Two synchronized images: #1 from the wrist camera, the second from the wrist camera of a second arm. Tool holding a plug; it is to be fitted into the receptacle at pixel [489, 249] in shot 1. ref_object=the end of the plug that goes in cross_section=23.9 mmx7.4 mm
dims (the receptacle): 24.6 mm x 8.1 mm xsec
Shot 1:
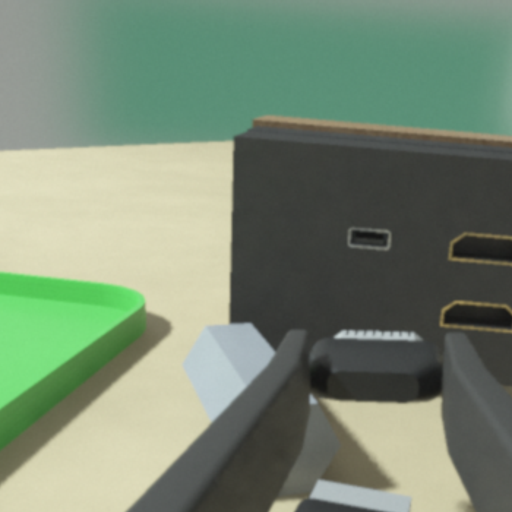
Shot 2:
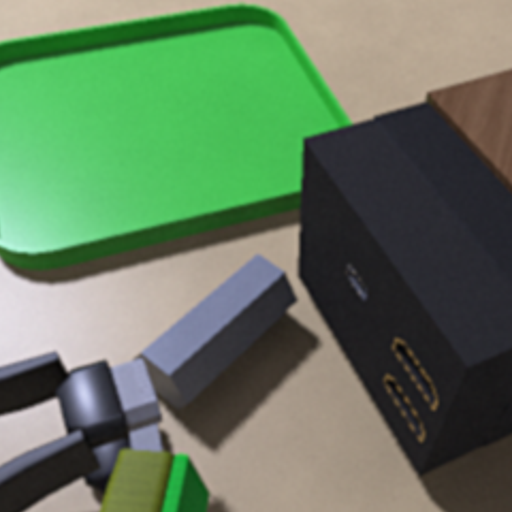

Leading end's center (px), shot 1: (378, 346)
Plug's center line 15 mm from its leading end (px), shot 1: (375, 366)
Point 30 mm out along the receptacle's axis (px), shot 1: (503, 270)
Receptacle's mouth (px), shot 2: (415, 370)
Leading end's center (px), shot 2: (151, 386)
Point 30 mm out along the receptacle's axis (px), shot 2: (332, 405)
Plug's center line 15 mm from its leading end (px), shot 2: (105, 400)
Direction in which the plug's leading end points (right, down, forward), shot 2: [0.91, -0.28, 0.32]
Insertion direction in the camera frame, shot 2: [0.89, -0.33, 0.30]
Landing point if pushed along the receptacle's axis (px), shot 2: (359, 307)
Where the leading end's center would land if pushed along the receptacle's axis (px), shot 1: (378, 269)

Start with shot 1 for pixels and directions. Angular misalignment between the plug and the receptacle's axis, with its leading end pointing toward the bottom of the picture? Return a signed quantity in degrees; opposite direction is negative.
3

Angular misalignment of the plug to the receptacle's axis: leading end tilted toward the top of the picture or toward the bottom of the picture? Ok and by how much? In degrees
Down, 3 degrees

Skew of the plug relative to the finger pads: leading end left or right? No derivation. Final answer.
Right

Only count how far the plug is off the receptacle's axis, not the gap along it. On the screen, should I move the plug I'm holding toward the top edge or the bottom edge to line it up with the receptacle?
top

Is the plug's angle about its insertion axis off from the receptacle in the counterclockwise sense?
Yes.

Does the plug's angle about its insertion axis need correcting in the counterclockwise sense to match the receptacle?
No.

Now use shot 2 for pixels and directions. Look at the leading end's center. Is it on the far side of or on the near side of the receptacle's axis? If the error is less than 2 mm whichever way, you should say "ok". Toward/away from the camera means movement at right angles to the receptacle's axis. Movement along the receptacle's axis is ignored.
Far side

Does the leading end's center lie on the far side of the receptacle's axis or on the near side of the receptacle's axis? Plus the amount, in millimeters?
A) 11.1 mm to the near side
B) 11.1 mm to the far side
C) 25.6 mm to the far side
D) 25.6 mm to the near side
C
